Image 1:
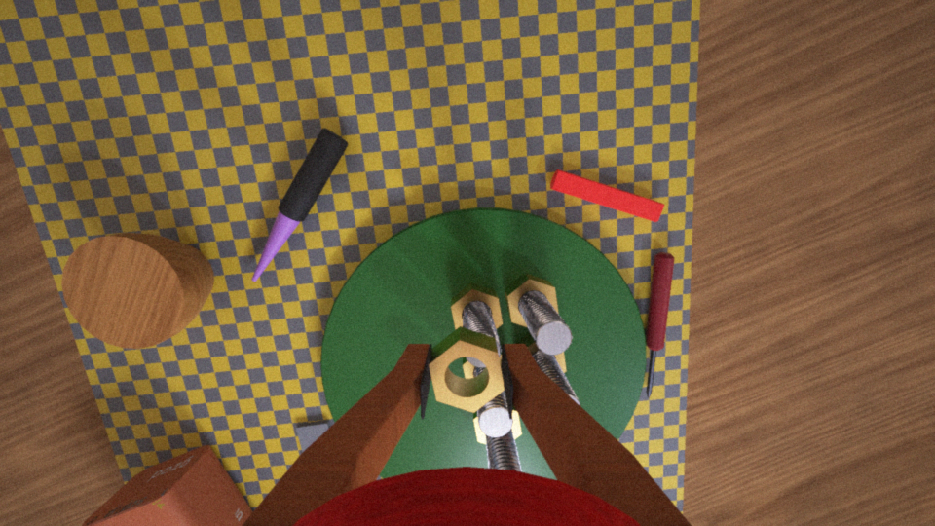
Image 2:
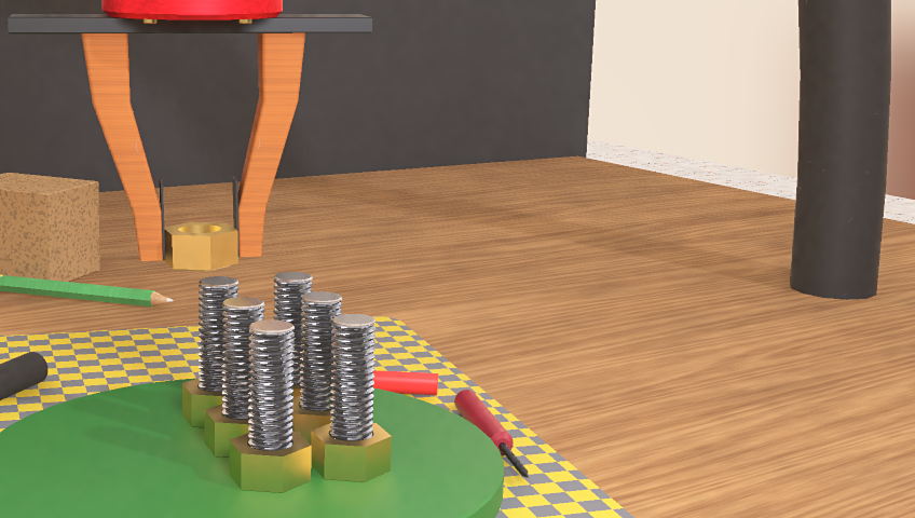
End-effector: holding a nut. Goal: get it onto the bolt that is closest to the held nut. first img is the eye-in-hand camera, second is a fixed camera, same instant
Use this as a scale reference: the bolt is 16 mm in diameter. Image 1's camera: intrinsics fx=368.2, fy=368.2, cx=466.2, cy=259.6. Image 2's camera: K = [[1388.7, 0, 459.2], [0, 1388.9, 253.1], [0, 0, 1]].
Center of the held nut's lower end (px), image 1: x=466, y=359
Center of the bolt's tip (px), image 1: x=482, y=351
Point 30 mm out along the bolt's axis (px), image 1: x=488, y=391
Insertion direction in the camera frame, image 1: [-0.03, -0.21, 0.98]
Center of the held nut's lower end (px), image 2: x=201, y=262
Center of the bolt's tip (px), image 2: x=218, y=280
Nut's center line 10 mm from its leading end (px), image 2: x=200, y=237
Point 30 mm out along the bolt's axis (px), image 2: x=219, y=205
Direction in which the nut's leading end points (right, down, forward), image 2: [-0.01, 0.98, 0.22]
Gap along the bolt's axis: 7.2 mm
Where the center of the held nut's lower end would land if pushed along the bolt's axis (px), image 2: x=201, y=280
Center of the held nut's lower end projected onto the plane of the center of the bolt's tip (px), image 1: x=466, y=351
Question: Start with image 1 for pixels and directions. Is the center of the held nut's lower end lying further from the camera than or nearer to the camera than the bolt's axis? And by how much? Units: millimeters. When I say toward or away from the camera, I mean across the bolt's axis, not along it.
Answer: 0.8 mm nearer
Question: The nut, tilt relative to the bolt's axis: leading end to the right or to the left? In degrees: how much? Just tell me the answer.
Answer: 2° right
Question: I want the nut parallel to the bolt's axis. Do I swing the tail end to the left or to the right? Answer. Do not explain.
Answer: Right
